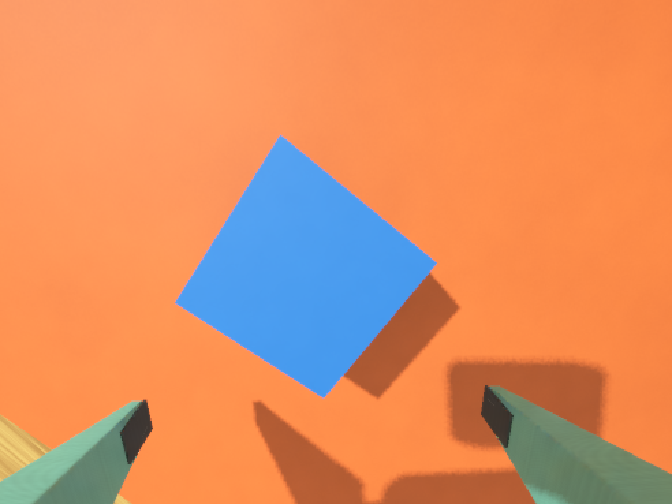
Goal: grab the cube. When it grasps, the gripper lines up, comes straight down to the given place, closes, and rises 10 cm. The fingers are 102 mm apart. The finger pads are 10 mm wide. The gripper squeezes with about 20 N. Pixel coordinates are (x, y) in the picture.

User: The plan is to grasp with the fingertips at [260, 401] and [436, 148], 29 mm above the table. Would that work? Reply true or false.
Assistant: true
